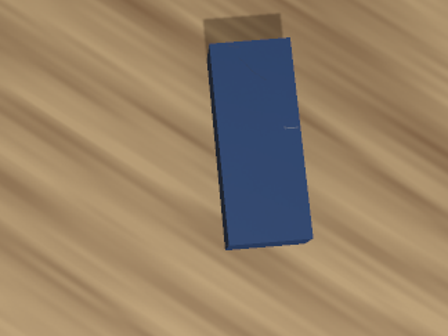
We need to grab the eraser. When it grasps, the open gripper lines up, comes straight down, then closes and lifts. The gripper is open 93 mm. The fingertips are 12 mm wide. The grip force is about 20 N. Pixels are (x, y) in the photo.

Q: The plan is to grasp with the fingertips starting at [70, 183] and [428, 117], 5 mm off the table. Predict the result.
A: It's held firmly, and lifts cleanly.
